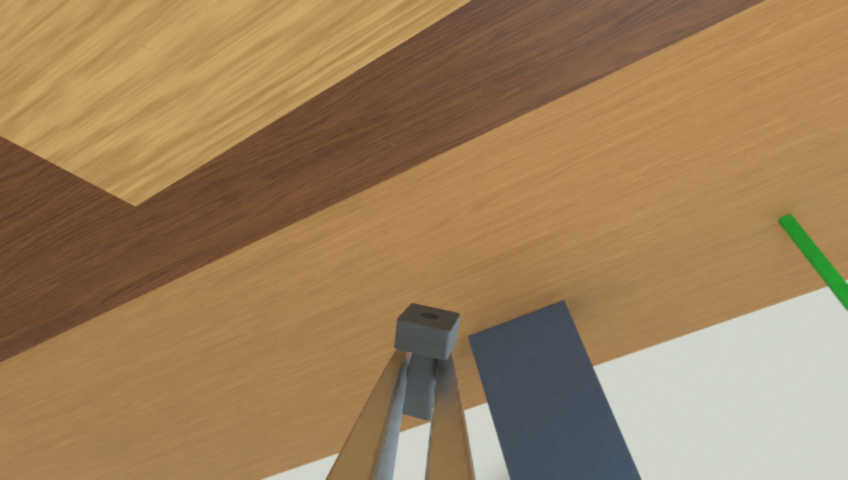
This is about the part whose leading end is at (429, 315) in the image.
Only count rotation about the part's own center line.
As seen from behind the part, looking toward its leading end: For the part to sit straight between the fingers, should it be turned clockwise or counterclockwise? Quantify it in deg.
12° clockwise

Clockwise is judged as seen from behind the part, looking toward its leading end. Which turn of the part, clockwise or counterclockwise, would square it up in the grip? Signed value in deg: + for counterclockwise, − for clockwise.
-12

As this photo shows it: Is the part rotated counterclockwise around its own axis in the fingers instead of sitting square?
no

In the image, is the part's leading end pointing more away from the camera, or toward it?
toward

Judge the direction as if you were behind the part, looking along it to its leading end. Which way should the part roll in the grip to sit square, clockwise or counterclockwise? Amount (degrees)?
12° clockwise
